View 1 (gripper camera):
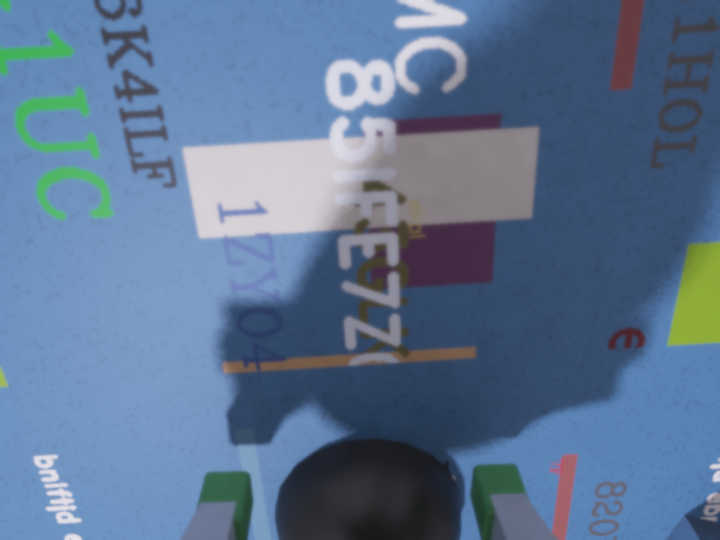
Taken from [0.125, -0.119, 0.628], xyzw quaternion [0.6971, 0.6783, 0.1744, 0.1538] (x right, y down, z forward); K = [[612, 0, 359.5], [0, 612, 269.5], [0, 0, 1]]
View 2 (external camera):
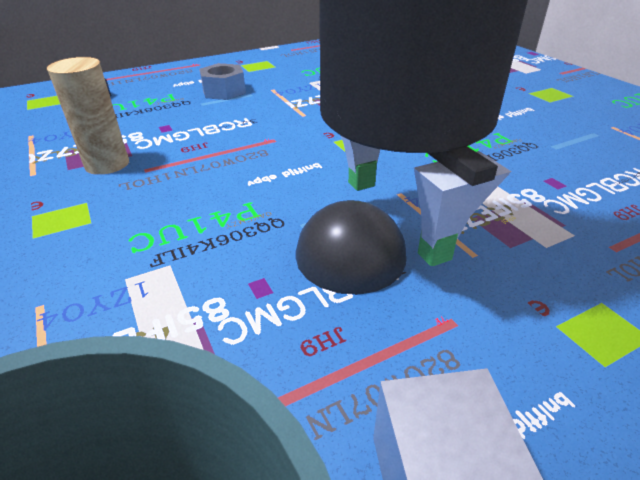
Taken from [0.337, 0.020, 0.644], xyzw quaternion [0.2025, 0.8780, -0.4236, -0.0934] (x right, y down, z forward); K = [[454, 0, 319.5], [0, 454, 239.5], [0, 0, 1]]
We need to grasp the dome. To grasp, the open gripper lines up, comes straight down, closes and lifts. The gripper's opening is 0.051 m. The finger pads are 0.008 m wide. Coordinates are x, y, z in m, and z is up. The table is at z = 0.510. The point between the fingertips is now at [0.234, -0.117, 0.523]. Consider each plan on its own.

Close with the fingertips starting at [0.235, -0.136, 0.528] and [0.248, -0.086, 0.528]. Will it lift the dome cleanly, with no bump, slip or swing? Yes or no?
No

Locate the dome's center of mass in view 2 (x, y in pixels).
[351, 239]

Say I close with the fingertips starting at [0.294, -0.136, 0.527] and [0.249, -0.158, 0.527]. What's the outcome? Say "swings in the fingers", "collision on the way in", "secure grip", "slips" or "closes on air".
closes on air
